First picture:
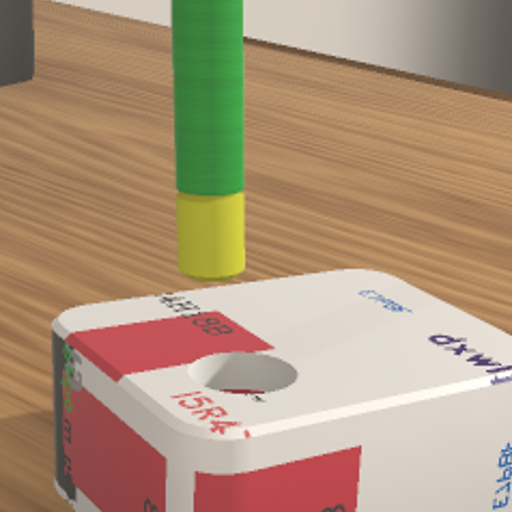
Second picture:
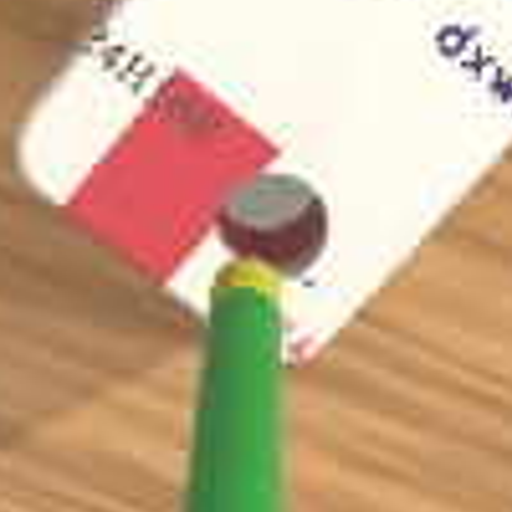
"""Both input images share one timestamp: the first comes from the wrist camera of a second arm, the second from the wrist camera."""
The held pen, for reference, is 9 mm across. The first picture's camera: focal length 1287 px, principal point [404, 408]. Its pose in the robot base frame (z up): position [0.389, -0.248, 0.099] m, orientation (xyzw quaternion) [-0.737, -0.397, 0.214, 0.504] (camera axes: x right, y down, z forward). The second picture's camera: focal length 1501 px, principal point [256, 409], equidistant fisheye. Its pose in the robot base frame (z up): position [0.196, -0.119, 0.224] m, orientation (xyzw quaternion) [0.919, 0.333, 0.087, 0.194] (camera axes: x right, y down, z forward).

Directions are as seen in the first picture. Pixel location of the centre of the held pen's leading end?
[211, 274]

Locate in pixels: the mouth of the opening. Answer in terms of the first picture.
[243, 372]

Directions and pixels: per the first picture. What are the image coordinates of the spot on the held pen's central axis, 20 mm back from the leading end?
[209, 126]

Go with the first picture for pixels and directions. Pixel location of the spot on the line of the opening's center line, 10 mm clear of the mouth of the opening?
[245, 306]

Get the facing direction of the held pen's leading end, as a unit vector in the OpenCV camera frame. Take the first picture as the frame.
[-0.04, 0.92, 0.39]

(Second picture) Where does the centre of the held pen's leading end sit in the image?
[246, 288]

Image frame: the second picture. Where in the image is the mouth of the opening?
[272, 227]

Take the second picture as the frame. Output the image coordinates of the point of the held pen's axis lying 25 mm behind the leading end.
[241, 363]

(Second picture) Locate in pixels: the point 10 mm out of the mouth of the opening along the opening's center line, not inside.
[275, 250]

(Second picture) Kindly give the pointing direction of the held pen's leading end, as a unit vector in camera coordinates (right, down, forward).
[0.02, -0.41, 0.91]

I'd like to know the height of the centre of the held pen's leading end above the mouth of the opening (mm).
15.0 mm

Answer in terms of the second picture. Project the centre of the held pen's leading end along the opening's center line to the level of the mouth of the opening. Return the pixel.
[243, 251]

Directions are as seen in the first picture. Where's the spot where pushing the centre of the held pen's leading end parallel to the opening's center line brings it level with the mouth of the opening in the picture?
[208, 376]

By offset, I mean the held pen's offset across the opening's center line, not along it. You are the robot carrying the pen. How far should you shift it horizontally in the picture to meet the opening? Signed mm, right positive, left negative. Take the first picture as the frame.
+4.8 mm

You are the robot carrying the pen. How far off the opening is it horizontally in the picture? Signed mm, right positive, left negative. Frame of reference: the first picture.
-4.8 mm

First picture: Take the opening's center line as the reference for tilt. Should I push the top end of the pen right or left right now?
Right

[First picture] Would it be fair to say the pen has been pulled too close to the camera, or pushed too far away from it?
pulled

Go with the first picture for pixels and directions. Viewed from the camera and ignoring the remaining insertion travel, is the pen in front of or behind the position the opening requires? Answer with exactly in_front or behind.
in_front
